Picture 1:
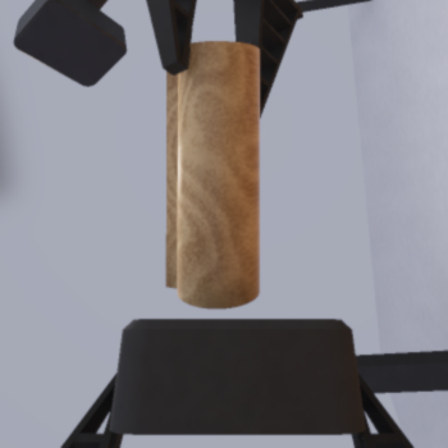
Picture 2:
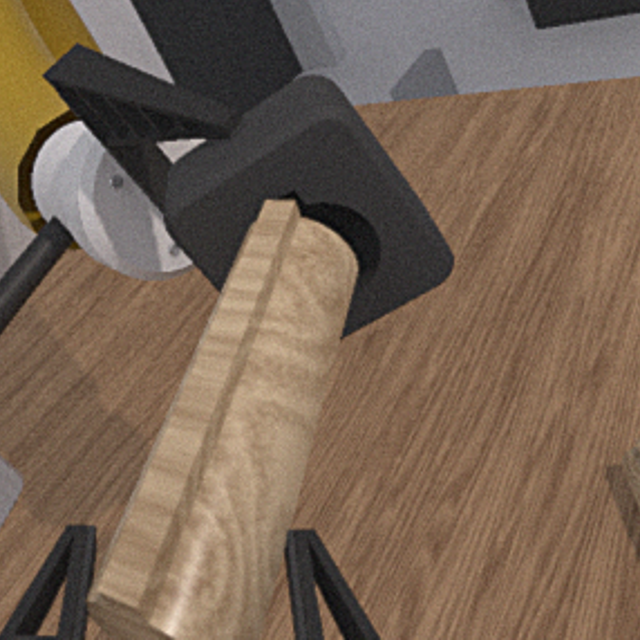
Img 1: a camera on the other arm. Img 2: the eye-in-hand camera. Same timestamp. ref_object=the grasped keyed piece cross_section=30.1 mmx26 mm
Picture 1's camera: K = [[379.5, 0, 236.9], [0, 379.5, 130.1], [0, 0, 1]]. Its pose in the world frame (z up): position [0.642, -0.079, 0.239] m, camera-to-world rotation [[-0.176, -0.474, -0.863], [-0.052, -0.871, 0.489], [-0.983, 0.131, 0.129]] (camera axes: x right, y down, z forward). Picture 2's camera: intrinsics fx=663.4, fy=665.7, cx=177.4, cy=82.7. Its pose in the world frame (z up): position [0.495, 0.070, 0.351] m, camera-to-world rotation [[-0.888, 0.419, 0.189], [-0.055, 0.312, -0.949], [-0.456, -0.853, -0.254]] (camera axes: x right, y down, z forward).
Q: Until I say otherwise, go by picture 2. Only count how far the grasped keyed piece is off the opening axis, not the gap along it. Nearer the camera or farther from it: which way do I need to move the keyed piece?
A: Farther from it.
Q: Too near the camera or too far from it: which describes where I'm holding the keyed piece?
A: Too near the camera.
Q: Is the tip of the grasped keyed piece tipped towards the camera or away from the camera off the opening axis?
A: towards
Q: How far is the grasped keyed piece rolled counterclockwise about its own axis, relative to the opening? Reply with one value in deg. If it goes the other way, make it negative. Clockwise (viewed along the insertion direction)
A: -20
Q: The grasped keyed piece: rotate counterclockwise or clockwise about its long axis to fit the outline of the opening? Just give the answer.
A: counterclockwise
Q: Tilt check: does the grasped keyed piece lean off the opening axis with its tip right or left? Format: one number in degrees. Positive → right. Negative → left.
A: 26
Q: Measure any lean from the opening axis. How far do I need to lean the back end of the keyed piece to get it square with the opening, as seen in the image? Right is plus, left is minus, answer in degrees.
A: 26°
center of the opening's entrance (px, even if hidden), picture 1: (246, 322)
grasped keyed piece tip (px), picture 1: (218, 290)
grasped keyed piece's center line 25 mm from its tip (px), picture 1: (218, 211)
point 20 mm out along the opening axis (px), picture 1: (246, 255)
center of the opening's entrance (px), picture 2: (319, 255)
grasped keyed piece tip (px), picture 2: (300, 255)
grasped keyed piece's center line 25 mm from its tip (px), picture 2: (266, 350)
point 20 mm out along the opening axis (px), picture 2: (335, 310)
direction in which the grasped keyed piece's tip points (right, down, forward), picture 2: [0.40, -0.58, 0.71]
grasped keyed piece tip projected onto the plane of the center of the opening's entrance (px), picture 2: (294, 233)
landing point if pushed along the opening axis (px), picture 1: (218, 322)
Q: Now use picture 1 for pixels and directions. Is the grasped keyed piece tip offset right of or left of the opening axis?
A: left
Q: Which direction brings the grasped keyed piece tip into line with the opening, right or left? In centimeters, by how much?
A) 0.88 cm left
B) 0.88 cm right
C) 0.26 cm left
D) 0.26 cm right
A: B
